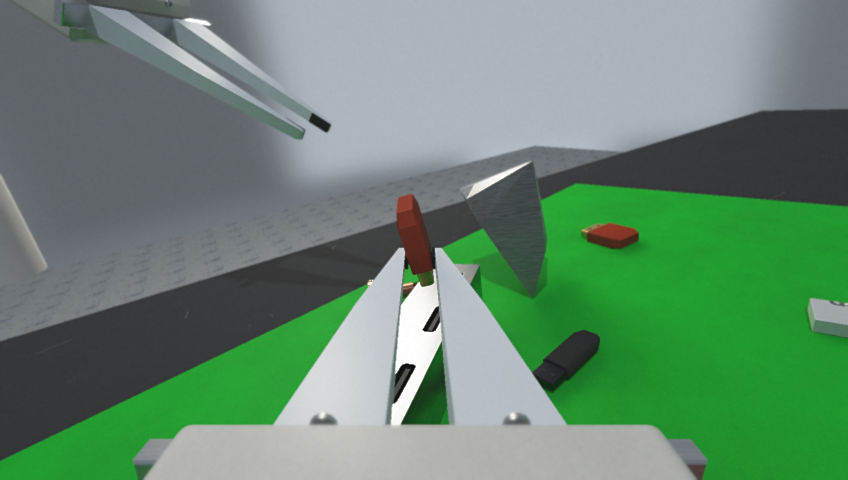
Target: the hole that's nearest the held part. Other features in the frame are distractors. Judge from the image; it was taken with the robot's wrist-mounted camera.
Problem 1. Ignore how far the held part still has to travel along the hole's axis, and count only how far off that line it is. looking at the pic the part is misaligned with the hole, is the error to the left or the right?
to the left

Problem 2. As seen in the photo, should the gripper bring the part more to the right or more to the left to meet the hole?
It should bring it more to the right.

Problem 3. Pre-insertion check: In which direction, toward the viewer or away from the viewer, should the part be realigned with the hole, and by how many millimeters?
Toward the viewer, 4.3 mm

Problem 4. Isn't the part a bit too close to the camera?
No

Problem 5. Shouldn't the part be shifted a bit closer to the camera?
Yes

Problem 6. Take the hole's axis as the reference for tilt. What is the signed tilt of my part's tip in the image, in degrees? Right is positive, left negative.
8°

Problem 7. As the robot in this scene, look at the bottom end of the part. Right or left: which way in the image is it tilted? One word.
right

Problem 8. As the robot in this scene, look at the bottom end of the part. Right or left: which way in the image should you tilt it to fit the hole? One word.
left

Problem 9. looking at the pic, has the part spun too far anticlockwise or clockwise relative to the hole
anticlockwise

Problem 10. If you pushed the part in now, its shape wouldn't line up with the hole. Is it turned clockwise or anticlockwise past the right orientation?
It's turned anticlockwise past it.

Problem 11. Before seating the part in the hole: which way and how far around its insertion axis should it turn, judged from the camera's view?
clockwise 20°

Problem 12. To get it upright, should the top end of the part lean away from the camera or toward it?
away
